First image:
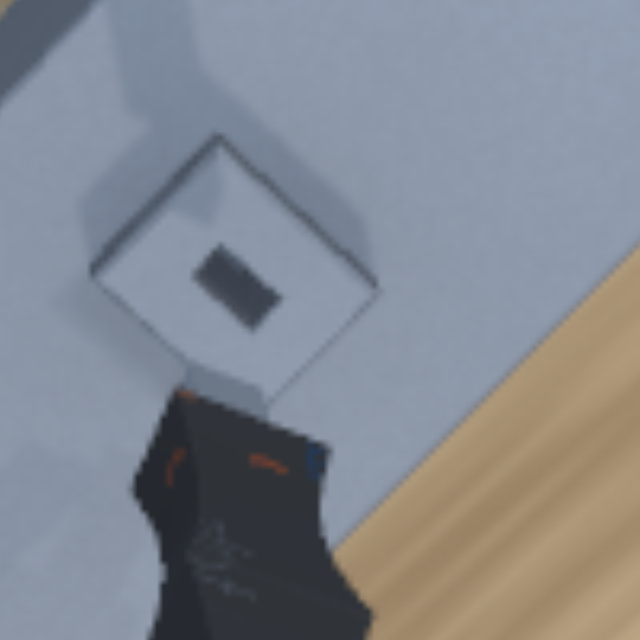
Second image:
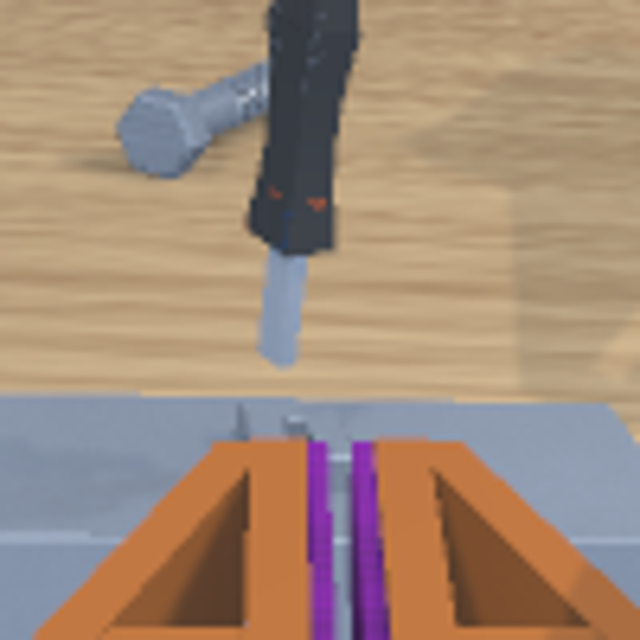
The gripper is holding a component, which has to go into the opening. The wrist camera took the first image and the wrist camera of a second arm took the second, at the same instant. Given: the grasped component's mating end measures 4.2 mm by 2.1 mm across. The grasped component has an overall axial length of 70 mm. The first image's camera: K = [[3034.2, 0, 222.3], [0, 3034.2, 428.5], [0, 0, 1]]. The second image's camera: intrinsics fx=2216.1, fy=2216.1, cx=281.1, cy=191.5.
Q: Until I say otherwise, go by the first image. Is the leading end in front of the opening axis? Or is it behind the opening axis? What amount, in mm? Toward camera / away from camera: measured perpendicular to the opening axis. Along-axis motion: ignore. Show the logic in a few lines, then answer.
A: The first image: leading end at (219, 390), opening at (236, 288)
The second image: leading end at (276, 359), opening at (297, 429)
Let g be the gap along the axis, d the offset away from the first image's camera, and s the offset to the right in the first image
s ≈ -1.7 mm
In the first image it looks 5.3 mm out along the axis: 0.26 g + 0.97 d + 0.02 s = 5.3
In the second image it looks 6.9 mm out along the axis: 0.9 g - 0.38 d - 0.19 s = 6.9
Solving: g = 8.7 mm, d = 3.2 mm
So: 3.2 mm behind
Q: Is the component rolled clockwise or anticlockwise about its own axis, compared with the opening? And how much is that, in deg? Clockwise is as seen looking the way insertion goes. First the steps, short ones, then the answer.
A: Across its leading end, its midline runs from (183, 376) to (255, 404)
Matched to the opening, that would run from (190, 365) to (247, 415)
So it's rolled about 21° anticlockwise
So: 21° anticlockwise
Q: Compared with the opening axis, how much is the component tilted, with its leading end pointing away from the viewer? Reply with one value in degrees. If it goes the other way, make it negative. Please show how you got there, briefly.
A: If it were straight, the component would be seen about 17° from end-on
It's seen about 17° from end-on
Its back end leans 17 - 17 = 0°
So: 0
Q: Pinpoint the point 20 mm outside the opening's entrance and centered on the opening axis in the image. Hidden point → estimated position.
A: (252, 390)
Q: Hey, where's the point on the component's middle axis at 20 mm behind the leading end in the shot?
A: (237, 514)
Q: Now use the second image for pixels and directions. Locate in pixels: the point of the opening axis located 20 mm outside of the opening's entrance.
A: (317, 251)
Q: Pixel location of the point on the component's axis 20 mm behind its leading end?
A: (296, 176)
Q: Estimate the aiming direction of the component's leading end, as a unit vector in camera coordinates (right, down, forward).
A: [-0.10, 0.93, 0.34]
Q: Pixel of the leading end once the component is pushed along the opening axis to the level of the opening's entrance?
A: (267, 434)
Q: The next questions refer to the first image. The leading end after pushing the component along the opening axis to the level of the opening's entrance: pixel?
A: (213, 347)
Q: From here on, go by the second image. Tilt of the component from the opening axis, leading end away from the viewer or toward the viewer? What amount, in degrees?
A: 1° away
